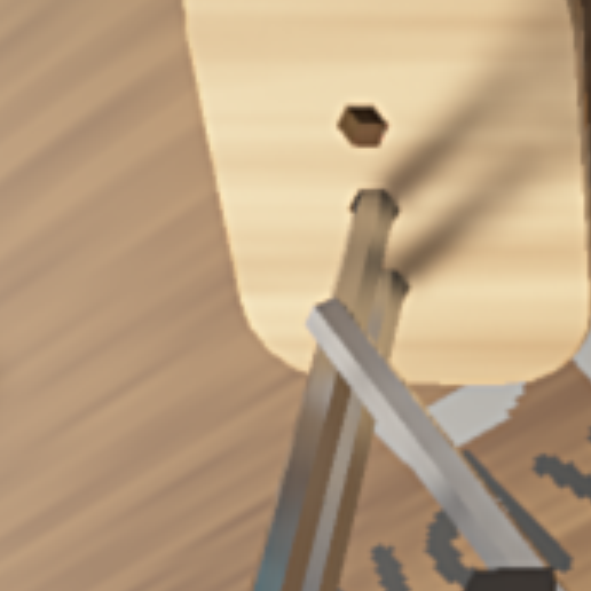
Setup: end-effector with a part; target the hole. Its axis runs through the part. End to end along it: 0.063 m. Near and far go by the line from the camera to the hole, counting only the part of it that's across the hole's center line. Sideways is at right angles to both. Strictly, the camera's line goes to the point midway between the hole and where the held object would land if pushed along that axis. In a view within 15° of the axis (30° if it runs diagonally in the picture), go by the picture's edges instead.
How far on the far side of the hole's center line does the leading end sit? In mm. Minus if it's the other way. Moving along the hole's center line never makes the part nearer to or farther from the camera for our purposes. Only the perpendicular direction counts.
+2.4
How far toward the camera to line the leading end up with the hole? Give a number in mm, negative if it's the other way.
+2.4
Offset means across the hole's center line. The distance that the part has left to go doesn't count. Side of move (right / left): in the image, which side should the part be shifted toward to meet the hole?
Left
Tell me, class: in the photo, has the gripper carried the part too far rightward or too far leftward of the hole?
It has carried it too far rightward.
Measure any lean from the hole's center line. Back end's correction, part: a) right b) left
b
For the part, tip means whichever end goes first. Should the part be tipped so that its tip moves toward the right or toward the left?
Its tip should move toward the right.
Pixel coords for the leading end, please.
(325, 315)
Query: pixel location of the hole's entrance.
(362, 125)
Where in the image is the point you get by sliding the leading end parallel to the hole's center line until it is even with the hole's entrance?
(368, 156)
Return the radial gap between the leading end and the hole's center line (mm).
2.6
